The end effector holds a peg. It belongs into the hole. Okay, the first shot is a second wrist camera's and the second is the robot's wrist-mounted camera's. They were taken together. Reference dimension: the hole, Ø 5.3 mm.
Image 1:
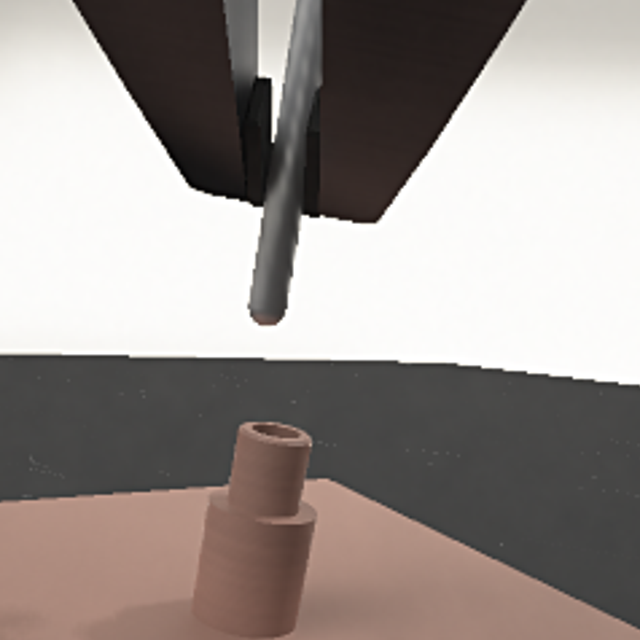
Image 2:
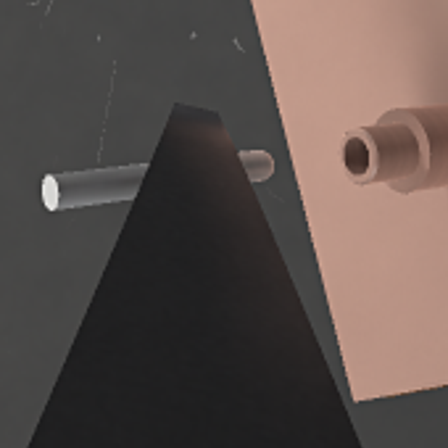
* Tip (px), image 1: [264, 326]
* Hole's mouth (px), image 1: [276, 431]
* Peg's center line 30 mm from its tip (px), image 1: [314, 21]
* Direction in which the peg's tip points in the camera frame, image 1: [-0.17, 0.92, 0.36]
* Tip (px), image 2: [270, 164]
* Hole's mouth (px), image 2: [356, 156]
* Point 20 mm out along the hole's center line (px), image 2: [239, 171]
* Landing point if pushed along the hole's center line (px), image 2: [323, 157]
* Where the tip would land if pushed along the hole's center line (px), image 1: [249, 413]
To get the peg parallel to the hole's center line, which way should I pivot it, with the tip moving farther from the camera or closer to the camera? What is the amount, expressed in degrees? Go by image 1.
0 degrees
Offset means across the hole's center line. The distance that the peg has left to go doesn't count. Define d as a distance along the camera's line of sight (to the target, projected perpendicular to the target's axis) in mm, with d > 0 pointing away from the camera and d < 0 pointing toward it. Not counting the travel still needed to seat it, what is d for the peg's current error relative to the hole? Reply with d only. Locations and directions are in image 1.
6.2
